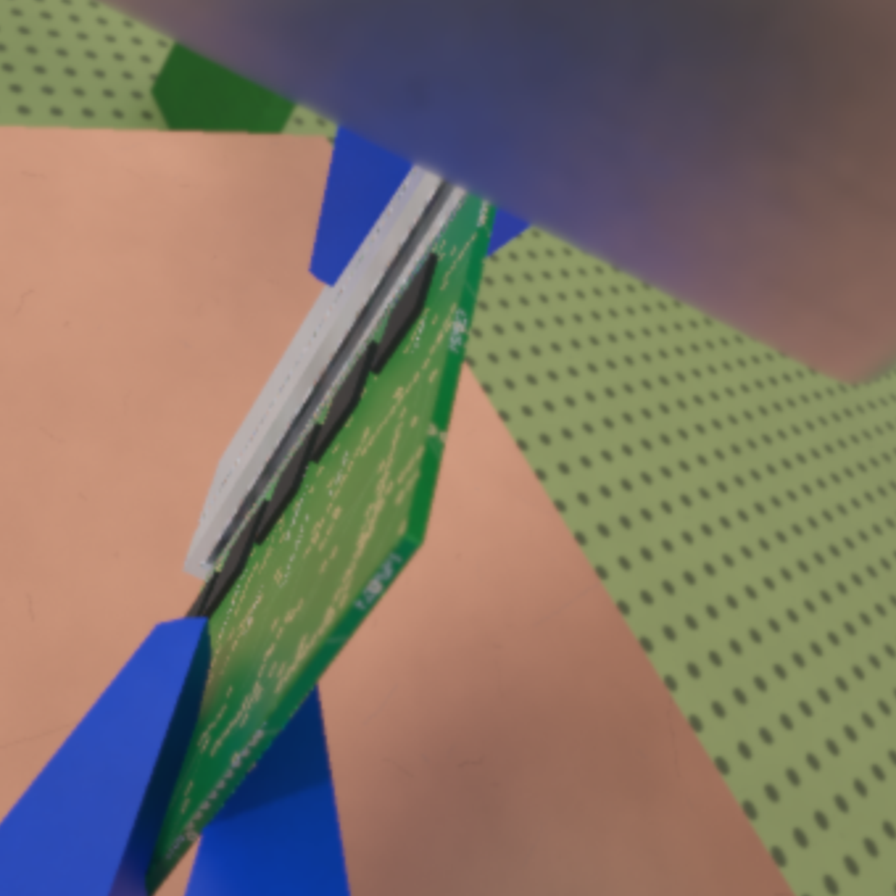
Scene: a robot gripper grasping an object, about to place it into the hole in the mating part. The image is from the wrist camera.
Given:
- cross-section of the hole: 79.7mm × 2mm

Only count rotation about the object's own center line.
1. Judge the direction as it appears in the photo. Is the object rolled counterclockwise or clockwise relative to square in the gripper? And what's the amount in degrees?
Clockwise, 31 degrees
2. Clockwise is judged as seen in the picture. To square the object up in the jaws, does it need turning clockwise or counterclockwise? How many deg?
Counterclockwise, 31 degrees
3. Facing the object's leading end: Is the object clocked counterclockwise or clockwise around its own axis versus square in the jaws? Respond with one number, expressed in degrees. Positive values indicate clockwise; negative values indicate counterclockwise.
-31
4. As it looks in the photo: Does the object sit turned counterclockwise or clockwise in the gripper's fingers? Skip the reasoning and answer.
Clockwise
